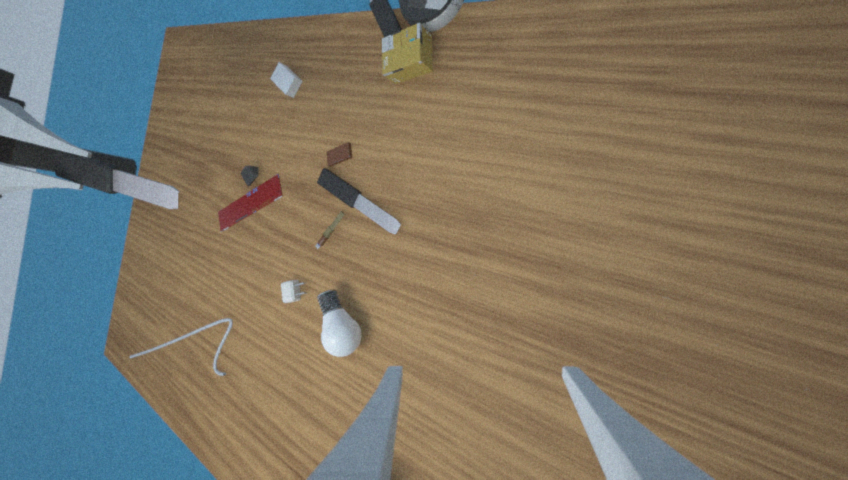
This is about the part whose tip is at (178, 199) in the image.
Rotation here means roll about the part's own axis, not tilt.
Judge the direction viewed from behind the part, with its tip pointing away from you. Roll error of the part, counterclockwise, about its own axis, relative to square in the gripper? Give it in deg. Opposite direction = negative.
-14.1
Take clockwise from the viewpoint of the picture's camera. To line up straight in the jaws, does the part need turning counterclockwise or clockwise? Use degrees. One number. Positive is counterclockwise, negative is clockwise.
-14.1
